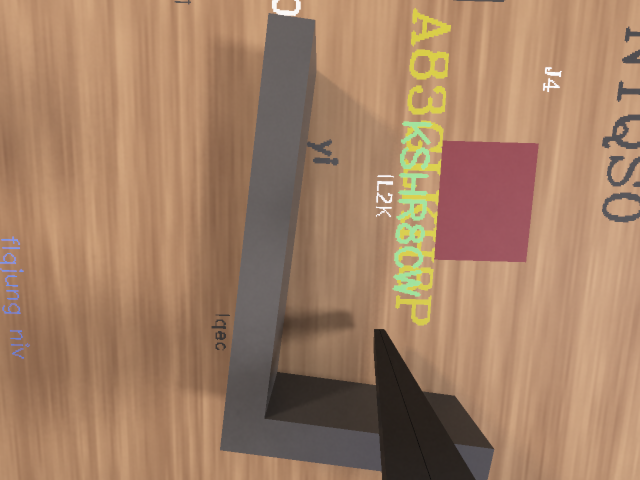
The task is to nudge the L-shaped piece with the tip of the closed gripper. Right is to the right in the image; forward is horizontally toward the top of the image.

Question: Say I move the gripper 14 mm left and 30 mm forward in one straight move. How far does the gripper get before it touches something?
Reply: All the way
